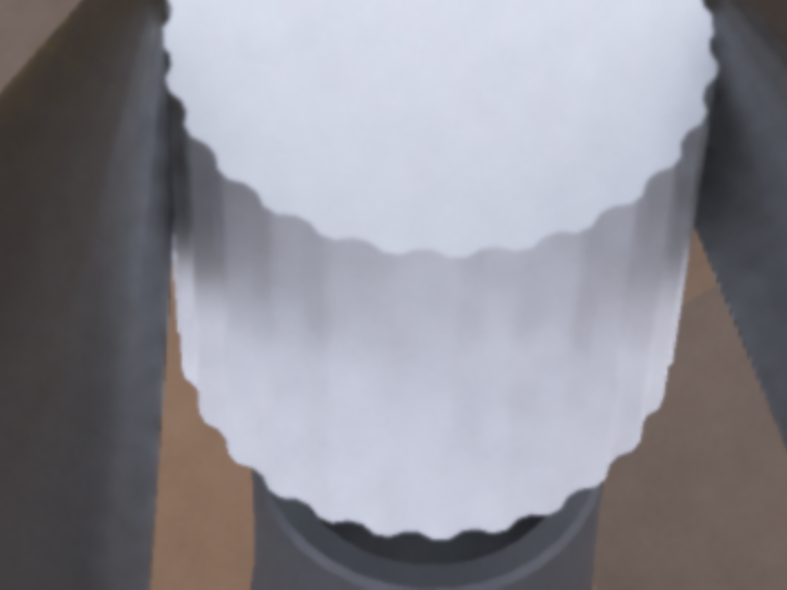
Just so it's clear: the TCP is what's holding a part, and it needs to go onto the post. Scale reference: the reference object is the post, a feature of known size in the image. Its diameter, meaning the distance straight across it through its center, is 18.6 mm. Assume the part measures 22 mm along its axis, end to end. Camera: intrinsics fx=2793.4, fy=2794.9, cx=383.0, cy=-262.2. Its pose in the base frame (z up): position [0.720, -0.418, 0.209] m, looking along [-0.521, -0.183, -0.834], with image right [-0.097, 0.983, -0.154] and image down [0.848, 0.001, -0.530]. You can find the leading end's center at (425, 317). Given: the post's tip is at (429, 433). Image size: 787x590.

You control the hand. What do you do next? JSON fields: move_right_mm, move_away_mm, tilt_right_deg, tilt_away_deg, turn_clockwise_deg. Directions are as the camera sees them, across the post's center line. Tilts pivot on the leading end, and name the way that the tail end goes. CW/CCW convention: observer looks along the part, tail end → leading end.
{"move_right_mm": 0.4, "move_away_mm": 0.1, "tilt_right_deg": 0, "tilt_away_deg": 0, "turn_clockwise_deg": 0}
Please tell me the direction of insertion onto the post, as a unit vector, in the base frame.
[0.26, -0.14, -0.95]
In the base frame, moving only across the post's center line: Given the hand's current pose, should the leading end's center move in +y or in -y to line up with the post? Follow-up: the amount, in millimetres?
0.4 mm +y
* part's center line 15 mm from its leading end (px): (435, 125)
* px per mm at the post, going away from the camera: 16.6
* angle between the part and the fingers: 58°
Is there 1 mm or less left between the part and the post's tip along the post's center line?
no
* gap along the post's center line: 10.4 mm
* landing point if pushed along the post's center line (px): (421, 434)
